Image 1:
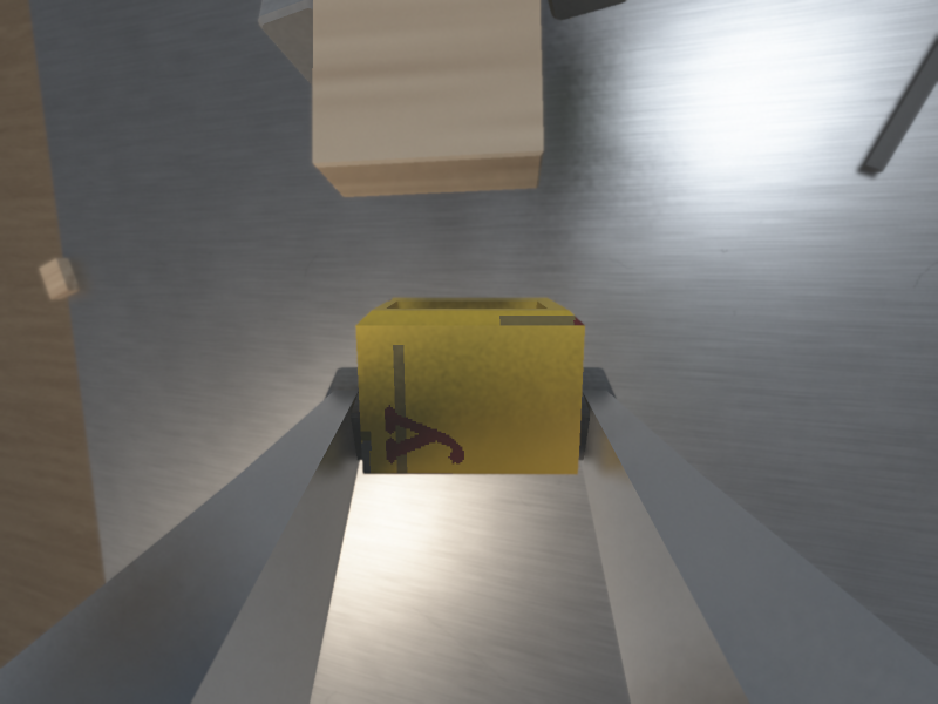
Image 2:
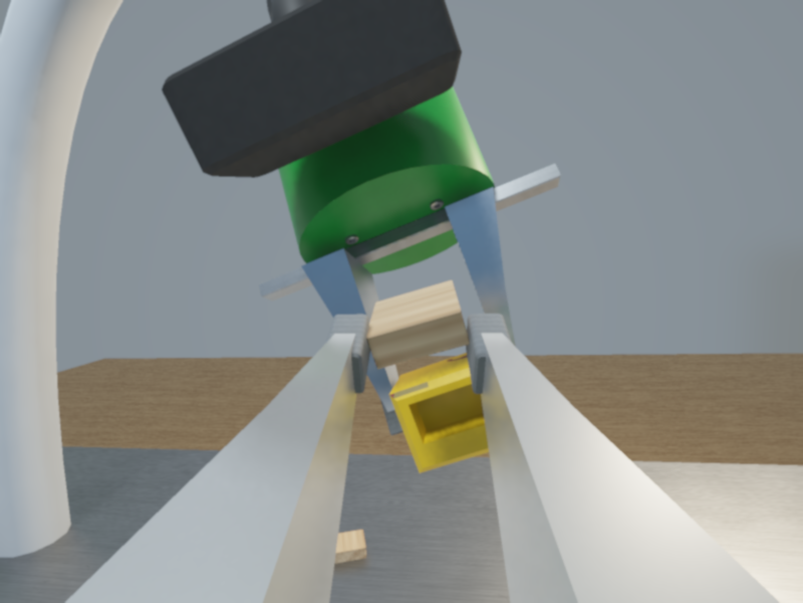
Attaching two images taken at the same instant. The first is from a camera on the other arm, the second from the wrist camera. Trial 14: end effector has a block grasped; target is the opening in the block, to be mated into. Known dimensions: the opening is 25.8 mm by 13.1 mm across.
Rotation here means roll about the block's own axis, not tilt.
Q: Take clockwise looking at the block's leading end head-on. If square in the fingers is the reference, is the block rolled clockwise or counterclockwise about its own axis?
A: clockwise
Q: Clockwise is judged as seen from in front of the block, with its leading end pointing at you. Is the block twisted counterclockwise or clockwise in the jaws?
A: clockwise
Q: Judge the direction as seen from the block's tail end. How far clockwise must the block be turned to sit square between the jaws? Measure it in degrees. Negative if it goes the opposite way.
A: 17
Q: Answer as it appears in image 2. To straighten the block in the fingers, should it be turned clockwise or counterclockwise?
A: clockwise
